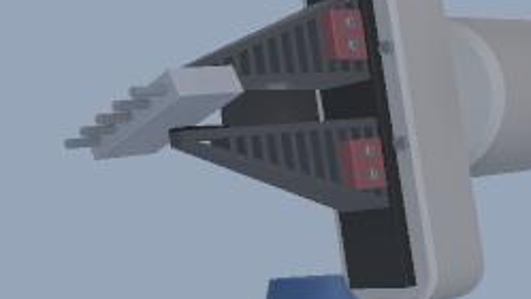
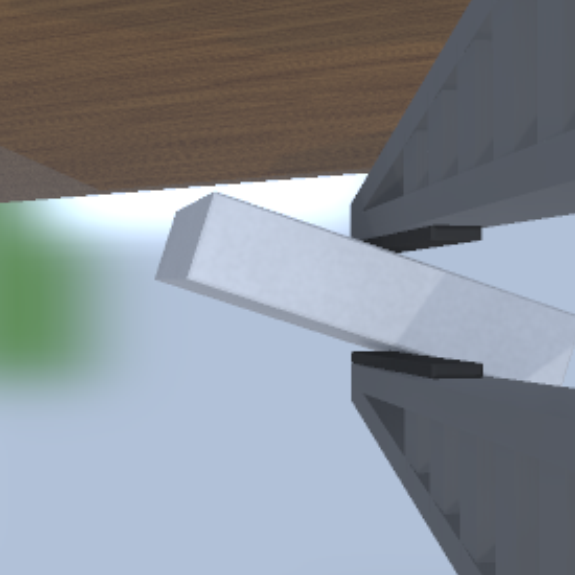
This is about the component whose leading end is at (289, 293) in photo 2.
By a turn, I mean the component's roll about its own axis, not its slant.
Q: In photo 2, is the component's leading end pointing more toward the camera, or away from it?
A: Away

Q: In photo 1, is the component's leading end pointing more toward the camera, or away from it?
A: Toward

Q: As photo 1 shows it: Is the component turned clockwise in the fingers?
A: No
